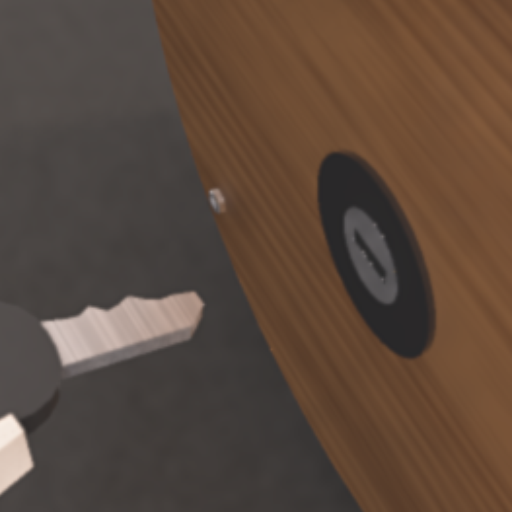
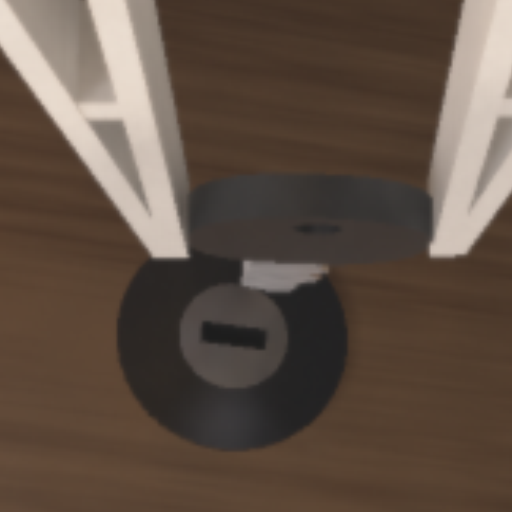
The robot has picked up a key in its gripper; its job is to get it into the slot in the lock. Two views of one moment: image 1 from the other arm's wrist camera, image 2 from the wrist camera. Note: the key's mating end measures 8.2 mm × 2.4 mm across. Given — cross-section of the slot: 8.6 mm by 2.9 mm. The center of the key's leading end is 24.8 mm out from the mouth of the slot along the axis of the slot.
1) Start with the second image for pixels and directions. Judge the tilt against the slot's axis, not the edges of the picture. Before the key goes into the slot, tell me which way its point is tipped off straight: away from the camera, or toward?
Away

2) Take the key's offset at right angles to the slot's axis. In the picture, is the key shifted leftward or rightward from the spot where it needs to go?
It's shifted rightward.

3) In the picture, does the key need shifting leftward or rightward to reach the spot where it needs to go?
It needs shifting leftward.

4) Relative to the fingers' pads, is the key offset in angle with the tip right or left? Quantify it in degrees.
6.2° left

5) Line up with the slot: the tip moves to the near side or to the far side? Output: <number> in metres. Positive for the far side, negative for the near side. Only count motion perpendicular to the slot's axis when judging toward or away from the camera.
0.0006
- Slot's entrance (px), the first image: [370, 255]
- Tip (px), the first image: [197, 304]
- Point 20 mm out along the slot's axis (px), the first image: [240, 311]
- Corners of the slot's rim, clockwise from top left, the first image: [355, 227], [386, 271], [385, 284], [353, 239]
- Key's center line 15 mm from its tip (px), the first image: [91, 336]
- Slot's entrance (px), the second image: [233, 335]
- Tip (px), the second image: [277, 279]
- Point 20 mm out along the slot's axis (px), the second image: [248, 281]
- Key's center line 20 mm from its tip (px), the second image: [296, 246]
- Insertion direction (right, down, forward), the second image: [-0.13, 0.19, 0.97]
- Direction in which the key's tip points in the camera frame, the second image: [-0.10, -0.01, 0.99]
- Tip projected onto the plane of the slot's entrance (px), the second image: [254, 347]
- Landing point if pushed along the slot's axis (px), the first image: [360, 235]
